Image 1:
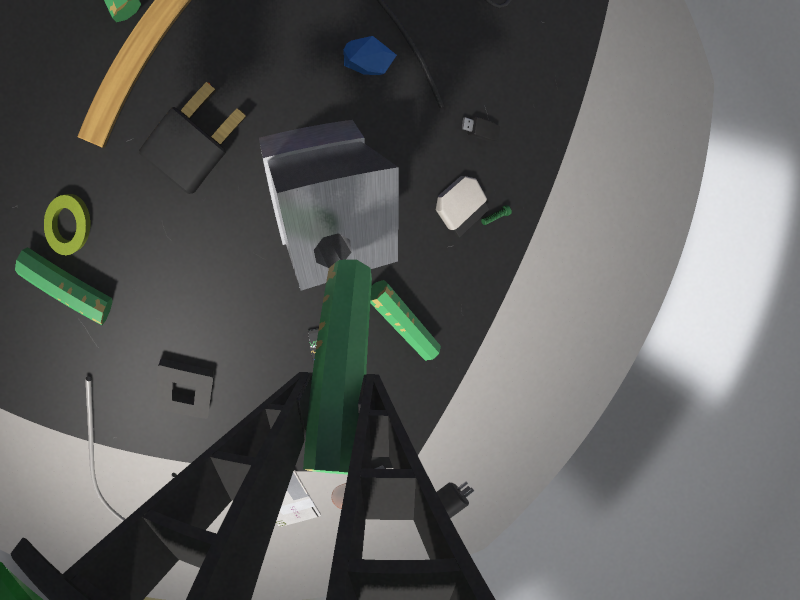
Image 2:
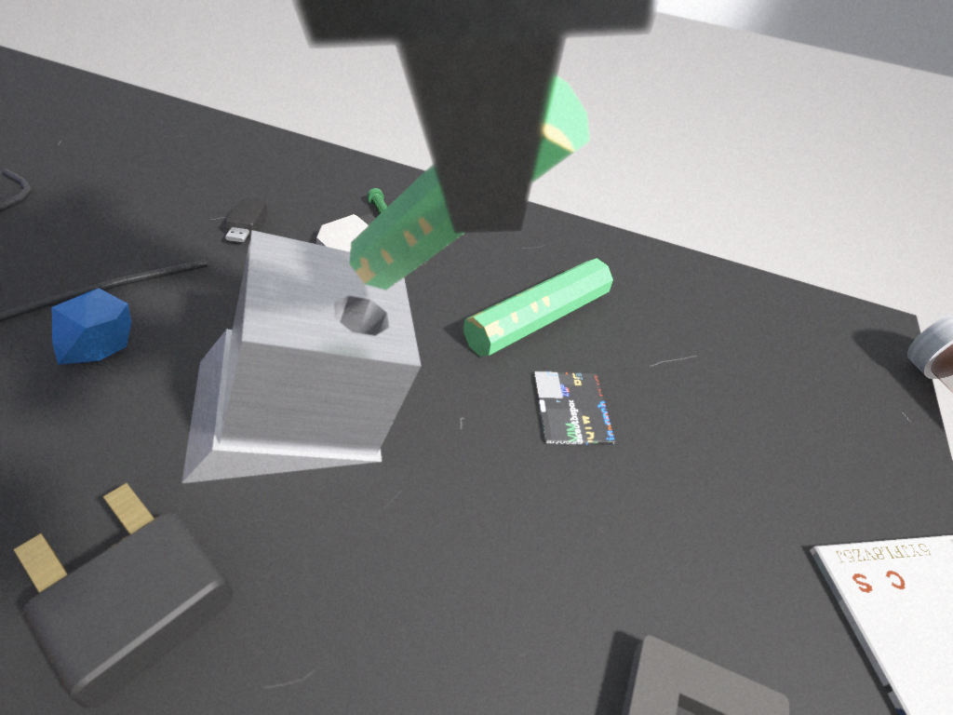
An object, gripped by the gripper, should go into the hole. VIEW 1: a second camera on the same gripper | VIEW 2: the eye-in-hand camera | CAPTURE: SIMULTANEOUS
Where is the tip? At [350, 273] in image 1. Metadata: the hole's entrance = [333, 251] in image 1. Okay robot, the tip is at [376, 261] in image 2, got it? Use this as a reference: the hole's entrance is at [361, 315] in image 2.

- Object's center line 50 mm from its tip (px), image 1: [337, 407]
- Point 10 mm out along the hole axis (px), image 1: [340, 264]
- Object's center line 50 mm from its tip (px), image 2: [492, 164]
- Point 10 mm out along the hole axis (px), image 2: [371, 288]
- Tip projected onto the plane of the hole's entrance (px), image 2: [358, 310]
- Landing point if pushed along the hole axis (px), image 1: [336, 248]

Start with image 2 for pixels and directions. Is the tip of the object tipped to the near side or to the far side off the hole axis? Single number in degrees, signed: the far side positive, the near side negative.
22

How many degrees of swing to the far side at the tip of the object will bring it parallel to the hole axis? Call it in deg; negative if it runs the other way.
-22

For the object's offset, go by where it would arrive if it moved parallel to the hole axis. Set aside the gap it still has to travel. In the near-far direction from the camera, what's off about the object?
It's too far from the camera.

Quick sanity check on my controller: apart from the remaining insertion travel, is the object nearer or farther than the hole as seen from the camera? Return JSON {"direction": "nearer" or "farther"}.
{"direction": "farther"}

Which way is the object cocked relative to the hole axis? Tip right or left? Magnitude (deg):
Left, 18 deg

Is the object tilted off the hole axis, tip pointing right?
No

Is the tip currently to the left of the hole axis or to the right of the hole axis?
Left

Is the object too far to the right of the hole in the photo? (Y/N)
N

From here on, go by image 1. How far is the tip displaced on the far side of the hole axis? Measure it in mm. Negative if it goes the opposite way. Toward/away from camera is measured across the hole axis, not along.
-0.5
